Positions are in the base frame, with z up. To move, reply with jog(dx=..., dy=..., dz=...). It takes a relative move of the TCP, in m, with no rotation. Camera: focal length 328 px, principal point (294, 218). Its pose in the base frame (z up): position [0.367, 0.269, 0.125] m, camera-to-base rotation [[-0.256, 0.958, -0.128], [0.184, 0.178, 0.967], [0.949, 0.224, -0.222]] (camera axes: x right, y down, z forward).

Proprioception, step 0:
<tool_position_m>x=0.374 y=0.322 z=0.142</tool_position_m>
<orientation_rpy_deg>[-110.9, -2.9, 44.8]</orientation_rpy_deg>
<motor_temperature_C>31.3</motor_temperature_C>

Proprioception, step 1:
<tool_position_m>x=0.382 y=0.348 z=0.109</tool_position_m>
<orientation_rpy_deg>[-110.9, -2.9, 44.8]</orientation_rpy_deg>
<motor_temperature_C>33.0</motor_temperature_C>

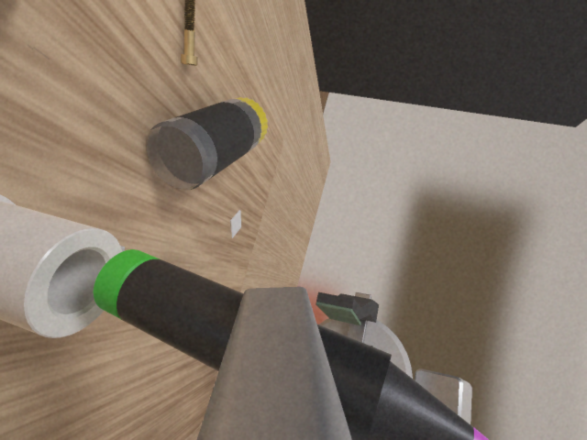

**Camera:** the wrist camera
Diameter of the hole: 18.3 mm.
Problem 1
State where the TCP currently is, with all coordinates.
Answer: x=0.382 y=0.348 z=0.109
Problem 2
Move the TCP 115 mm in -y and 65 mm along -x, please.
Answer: jog(dx=-0.065, dy=-0.115, dz=0.000)
